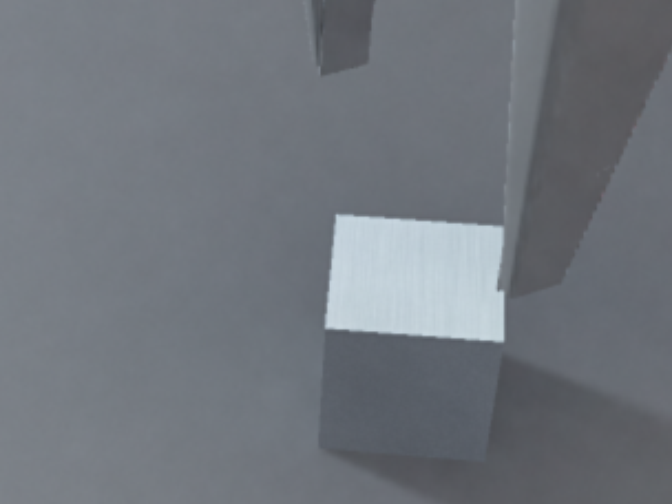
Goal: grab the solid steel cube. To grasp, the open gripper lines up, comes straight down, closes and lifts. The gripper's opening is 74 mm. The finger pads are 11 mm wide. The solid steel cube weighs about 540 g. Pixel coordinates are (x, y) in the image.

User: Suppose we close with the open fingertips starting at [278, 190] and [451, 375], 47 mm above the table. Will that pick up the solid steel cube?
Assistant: No.
